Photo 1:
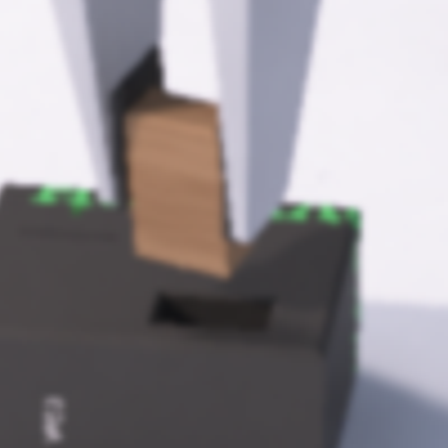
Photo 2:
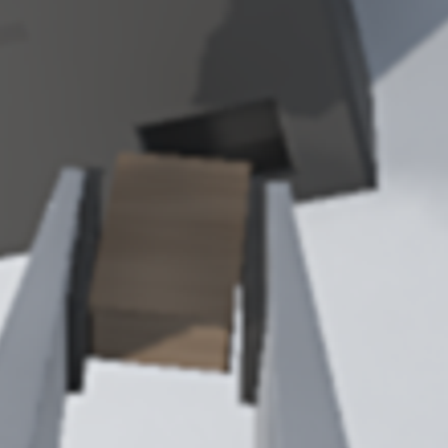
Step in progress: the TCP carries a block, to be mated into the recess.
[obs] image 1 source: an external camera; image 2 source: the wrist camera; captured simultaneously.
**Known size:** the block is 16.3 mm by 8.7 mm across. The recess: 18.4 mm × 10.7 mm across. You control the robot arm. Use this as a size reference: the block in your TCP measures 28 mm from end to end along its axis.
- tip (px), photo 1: (194, 254)
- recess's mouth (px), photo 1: (213, 310)
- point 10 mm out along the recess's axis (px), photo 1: (214, 254)
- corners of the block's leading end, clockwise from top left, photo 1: (164, 232), (246, 252), (226, 277), (143, 256)
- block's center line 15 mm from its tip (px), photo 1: (189, 177)
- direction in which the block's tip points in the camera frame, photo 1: [0.02, 0.86, 0.51]
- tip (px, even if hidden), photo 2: (183, 180)
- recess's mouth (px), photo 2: (216, 149)
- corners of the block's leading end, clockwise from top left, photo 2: (125, 153), (243, 164), (239, 207), (124, 196)
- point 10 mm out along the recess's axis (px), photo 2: (211, 189)
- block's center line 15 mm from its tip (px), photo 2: (171, 263)
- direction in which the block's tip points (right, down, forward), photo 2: [0.10, -0.59, 0.80]
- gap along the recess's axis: 9 mm
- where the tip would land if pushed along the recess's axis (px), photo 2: (189, 145)
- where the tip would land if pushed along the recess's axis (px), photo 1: (194, 304)
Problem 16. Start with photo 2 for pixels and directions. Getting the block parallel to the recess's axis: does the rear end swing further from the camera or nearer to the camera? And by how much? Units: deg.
9° nearer
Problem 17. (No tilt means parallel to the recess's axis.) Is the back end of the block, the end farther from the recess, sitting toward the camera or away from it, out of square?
Away from it
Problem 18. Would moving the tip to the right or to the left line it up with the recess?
right
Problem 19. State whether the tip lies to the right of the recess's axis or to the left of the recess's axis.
left
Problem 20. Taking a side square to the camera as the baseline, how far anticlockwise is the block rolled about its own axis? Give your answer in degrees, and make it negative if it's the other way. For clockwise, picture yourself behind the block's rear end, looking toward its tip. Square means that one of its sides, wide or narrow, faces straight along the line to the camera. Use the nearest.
4
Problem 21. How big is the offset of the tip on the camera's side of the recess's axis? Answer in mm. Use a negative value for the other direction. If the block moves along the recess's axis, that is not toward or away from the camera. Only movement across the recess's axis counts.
0
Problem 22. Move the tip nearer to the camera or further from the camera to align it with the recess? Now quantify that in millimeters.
0 mm
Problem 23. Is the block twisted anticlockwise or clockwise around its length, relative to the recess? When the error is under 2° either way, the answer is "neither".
clockwise
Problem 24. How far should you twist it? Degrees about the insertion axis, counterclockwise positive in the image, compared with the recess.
+19
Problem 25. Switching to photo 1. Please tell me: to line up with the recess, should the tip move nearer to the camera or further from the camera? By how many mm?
2 mm nearer
